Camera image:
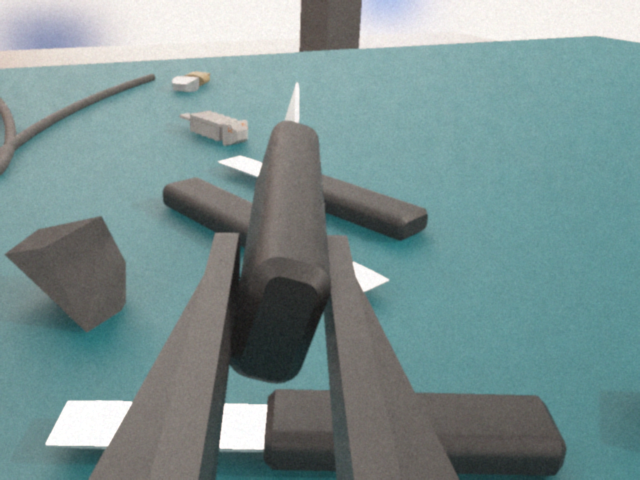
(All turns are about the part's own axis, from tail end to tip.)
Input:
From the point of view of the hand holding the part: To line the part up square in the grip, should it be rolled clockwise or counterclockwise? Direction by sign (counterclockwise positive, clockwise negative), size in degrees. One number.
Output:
+16
